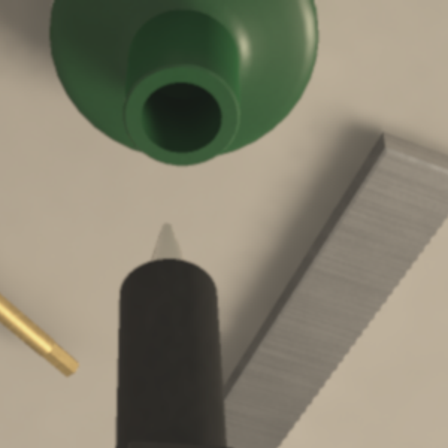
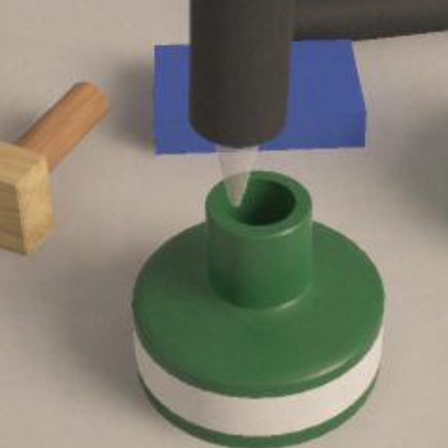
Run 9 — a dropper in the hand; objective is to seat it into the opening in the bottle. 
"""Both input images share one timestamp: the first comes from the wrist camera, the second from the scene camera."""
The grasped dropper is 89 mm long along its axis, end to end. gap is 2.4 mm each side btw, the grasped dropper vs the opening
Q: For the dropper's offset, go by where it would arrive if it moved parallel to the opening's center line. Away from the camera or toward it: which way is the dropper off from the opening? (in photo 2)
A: toward
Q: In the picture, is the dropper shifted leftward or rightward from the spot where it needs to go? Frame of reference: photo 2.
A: It's shifted leftward.
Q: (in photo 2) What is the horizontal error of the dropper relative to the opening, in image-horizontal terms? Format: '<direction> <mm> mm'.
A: left 4.2 mm
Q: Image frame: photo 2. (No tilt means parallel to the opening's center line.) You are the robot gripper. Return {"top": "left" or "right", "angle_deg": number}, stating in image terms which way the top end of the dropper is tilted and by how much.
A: {"top": "right", "angle_deg": 2}
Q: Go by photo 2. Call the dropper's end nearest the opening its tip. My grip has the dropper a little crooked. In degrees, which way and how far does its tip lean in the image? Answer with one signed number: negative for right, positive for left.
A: 2°
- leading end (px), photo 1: (167, 227)
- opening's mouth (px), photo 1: (181, 118)
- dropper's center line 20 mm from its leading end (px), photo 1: (168, 305)
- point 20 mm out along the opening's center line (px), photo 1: (179, 191)
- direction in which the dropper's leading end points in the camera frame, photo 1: [-0.02, -0.77, 0.64]
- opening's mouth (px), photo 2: (258, 202)
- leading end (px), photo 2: (235, 202)
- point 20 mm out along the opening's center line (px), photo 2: (258, 113)
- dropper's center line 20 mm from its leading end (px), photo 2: (238, 106)
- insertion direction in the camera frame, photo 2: [-0.03, 0.81, 0.58]
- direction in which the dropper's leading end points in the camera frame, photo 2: [-0.07, 0.81, 0.58]
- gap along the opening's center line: 11.2 mm
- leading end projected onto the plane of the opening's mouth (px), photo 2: (235, 251)
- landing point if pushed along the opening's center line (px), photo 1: (168, 187)
